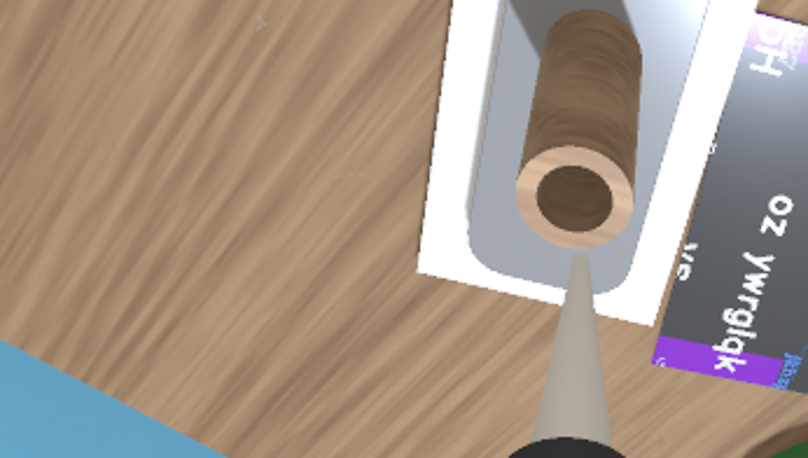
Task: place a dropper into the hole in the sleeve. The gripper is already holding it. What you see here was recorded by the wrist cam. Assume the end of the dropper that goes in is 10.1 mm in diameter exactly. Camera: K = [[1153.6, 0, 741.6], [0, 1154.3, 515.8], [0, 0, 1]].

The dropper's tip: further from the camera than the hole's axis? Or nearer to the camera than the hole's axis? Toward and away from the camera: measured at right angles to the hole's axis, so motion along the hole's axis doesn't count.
nearer
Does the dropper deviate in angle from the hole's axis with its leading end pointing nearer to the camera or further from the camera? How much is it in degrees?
nearer, 0.3 deg
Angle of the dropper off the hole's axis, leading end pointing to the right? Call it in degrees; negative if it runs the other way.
-2.1
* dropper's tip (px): (581, 259)
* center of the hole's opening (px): (574, 199)
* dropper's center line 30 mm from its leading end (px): (573, 413)
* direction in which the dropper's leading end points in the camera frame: [-0.06, -0.74, 0.67]
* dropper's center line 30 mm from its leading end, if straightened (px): (563, 411)
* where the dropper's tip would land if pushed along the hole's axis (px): (592, 160)
